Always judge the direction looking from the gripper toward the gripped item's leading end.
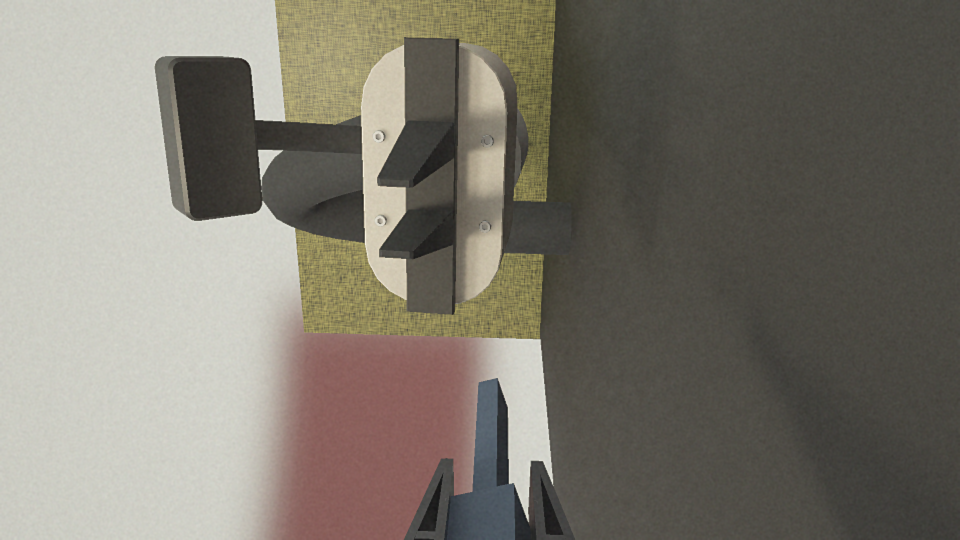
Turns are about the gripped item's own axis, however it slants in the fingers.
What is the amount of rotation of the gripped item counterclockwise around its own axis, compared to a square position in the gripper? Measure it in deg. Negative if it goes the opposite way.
17

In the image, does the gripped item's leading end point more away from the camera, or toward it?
Away
